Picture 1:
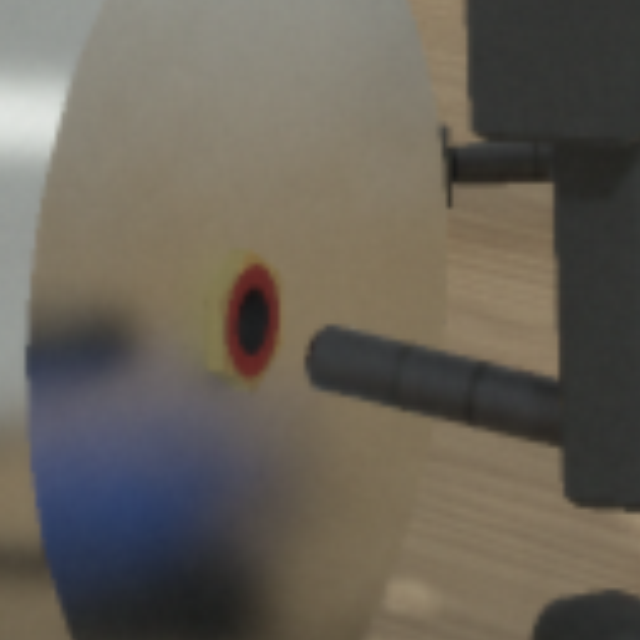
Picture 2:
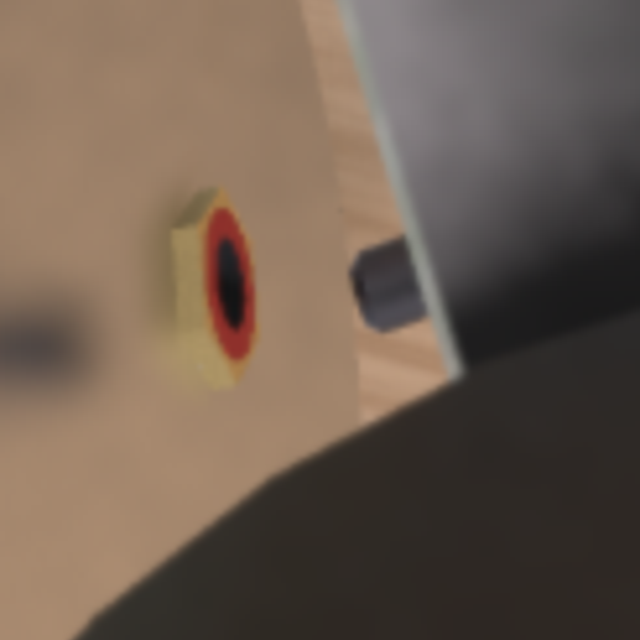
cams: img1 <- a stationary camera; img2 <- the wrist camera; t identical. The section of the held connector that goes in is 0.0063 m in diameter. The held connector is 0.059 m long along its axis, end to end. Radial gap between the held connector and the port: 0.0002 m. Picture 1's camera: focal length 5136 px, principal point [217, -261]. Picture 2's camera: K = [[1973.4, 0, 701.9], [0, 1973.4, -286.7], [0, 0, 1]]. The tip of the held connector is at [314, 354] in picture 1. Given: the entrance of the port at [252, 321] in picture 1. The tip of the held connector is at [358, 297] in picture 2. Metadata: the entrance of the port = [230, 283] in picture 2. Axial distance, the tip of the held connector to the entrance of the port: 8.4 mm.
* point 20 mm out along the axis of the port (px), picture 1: [439, 335]
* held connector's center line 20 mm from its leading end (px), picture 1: [510, 401]
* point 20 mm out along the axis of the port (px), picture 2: [500, 233]
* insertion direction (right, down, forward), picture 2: [-0.98, 0.19, 0.03]
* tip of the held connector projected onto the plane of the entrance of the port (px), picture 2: [247, 317]
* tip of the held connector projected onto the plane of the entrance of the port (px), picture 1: [236, 347]
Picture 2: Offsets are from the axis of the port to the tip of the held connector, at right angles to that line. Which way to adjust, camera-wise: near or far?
Near.
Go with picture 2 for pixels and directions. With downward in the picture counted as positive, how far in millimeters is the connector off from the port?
+2.6 mm
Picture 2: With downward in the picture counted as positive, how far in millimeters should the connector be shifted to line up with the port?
-2.6 mm
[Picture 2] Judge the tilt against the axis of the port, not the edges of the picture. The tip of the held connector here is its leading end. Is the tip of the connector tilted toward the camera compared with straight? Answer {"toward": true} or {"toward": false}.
{"toward": true}
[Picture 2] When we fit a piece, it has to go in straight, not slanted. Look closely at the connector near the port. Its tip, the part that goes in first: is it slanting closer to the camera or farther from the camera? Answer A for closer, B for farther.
A
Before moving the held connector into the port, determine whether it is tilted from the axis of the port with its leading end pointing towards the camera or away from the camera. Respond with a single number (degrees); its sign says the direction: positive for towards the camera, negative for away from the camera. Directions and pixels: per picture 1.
8
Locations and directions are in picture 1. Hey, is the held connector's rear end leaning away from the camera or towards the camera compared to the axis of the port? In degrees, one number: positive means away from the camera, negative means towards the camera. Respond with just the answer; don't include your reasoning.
8
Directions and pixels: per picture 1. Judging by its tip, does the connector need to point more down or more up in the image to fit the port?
down
